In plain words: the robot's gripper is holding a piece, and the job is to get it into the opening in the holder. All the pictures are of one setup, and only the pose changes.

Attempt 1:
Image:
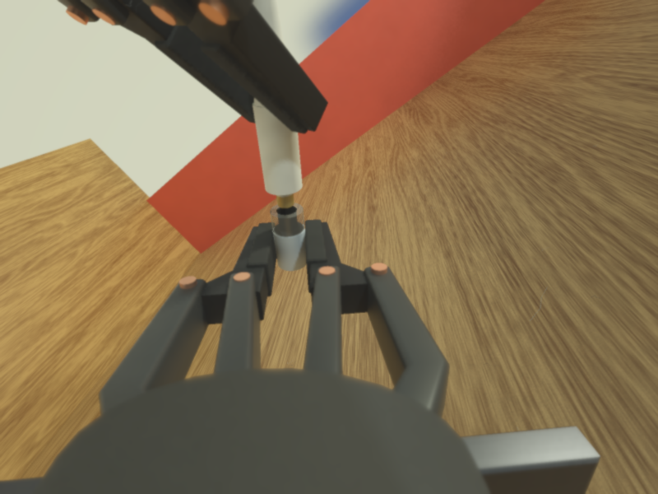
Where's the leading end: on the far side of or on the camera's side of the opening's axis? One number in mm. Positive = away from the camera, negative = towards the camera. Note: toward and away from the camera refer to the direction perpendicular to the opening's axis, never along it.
0.0
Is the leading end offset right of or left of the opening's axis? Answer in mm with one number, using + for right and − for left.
0.0
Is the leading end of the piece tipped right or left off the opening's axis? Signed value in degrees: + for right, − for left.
0.0
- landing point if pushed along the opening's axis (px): [286, 210]
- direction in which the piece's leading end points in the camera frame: [0.04, 0.82, 0.57]
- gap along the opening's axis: 2.4 mm

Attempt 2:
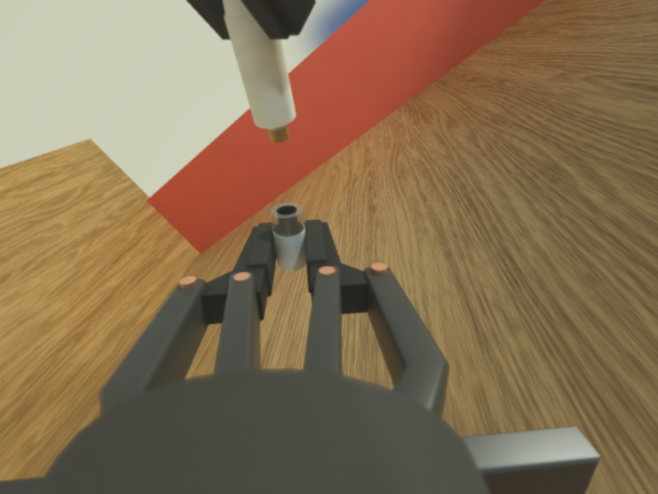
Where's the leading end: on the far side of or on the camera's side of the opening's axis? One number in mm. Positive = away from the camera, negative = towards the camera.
-1.7
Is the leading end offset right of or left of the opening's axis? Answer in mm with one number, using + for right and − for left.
0.6
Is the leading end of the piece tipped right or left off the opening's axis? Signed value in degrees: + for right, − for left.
6.5
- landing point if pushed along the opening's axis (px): [288, 212]
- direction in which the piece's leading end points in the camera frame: [0.12, 0.69, 0.71]
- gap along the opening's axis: 26.8 mm
